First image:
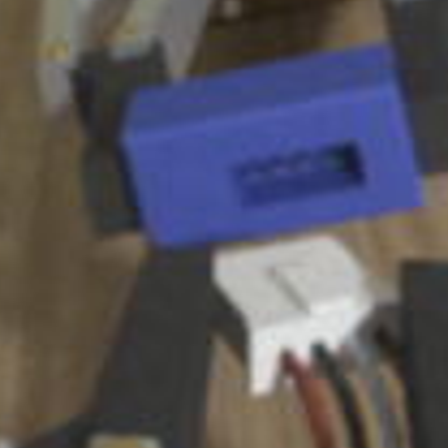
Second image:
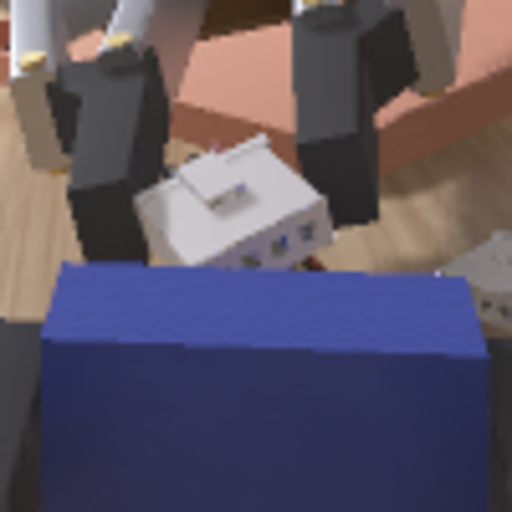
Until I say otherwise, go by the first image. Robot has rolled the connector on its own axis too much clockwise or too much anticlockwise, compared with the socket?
clockwise
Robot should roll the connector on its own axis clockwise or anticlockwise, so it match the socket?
anticlockwise
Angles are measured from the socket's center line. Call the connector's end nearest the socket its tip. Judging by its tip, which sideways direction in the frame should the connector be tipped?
Right
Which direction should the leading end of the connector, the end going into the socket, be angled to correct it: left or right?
right
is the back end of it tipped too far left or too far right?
right
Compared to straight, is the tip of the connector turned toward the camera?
No
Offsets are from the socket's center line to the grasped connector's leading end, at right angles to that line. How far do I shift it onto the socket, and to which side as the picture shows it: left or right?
4.3 mm to the right
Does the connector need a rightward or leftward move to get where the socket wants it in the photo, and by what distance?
Rightward, 4.3 mm
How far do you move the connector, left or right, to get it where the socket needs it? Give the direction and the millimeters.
4.3 mm right
